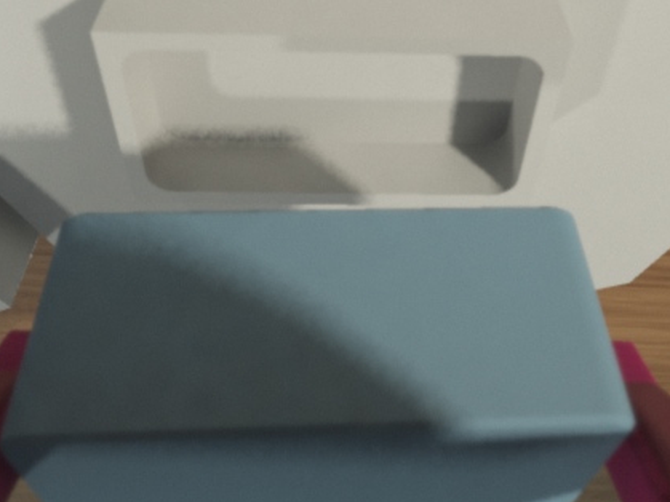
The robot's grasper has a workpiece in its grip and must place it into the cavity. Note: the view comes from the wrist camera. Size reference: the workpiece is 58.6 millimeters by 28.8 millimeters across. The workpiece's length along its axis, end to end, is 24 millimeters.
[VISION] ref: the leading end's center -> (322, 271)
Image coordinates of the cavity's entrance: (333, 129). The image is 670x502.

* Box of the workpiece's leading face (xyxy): [63, 206, 572, 327]
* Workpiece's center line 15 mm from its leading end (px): (323, 396)
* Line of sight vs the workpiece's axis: 61°

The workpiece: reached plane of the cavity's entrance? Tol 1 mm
No
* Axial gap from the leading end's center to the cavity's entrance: 25.5 mm
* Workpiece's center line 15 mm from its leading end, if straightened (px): (317, 391)
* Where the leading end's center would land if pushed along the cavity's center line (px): (328, 124)

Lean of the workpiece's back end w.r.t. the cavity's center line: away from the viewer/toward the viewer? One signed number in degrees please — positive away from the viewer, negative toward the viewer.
4

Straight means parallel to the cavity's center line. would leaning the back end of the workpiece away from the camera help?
no

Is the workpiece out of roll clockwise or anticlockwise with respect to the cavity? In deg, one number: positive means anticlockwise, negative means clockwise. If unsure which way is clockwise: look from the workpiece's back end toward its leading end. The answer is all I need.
-1

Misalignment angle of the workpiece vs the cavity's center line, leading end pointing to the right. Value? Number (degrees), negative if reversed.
-3

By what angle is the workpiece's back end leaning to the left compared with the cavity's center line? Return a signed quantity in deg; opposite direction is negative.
-3

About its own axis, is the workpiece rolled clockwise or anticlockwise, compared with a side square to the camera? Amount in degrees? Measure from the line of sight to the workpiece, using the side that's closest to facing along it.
1° clockwise

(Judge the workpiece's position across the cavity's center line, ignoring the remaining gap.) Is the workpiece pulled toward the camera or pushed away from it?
pulled

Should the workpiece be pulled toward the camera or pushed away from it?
pushed

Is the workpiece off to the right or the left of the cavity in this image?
The left

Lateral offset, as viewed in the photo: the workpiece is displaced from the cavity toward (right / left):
Left
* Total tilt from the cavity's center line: 5°
